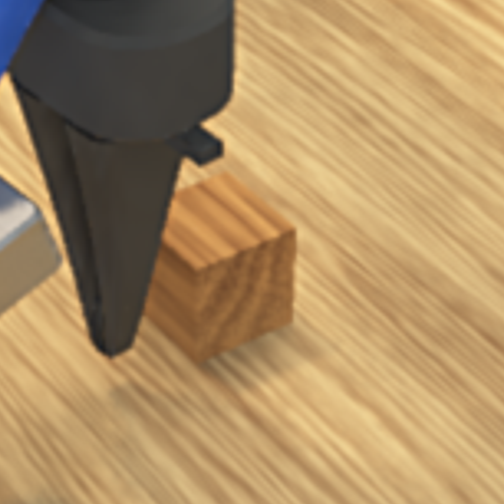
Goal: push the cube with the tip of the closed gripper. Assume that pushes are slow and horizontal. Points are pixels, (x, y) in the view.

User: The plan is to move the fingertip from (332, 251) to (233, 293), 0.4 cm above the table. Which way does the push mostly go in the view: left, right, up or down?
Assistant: left

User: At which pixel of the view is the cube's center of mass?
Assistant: (212, 266)

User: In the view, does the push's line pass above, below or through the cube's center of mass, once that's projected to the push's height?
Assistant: Through it

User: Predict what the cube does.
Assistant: It slides along with almost no turn.
